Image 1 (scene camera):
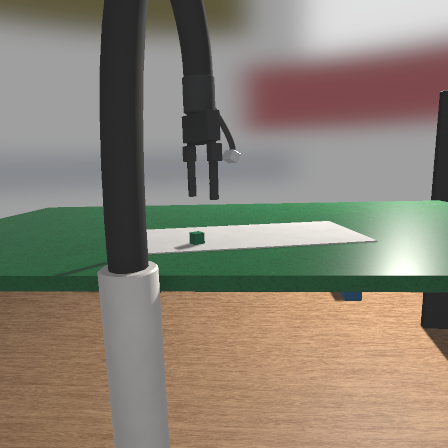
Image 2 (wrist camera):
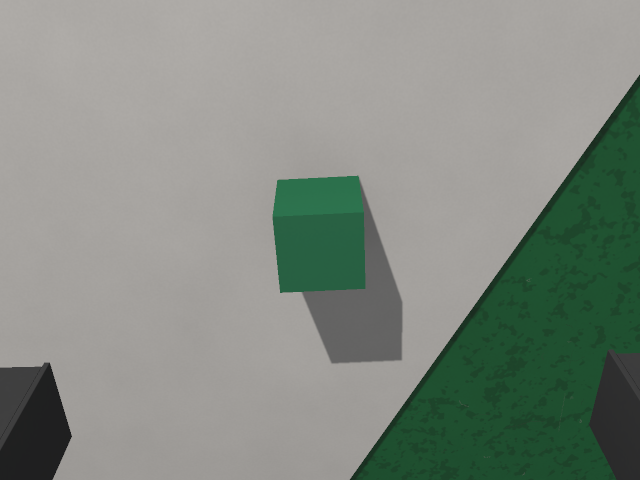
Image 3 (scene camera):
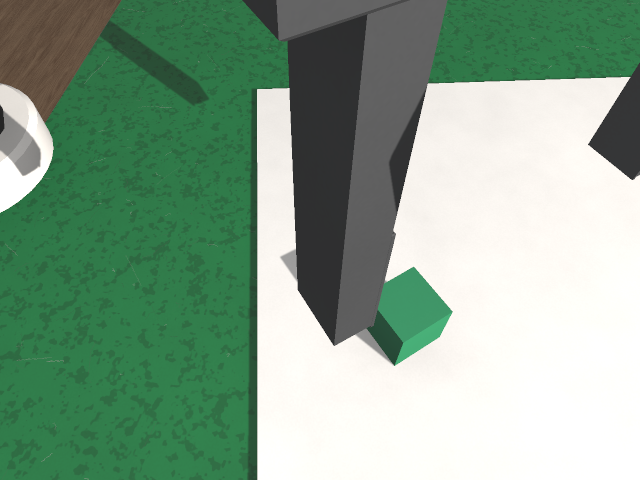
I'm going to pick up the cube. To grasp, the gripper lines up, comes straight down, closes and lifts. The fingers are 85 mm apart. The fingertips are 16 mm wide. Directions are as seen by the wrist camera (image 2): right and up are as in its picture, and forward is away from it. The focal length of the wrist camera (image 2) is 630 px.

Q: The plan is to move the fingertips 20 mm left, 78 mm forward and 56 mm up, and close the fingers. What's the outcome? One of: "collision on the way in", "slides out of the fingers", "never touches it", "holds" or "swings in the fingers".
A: never touches it

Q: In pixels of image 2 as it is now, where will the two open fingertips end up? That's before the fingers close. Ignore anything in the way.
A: (103, 131) and (403, 123)

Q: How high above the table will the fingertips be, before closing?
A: 3 mm
